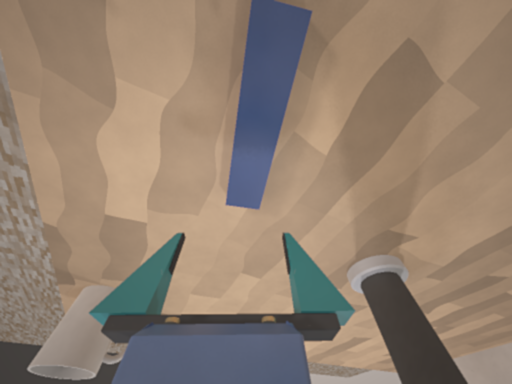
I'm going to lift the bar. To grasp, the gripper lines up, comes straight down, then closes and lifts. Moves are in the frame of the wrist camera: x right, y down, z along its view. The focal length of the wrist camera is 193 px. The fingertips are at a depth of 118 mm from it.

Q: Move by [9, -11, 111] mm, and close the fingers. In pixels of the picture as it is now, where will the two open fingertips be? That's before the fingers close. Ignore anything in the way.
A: [227, 205] and [277, 205]

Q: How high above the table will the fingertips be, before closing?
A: 10 mm

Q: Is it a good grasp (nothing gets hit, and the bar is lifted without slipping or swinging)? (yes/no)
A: no
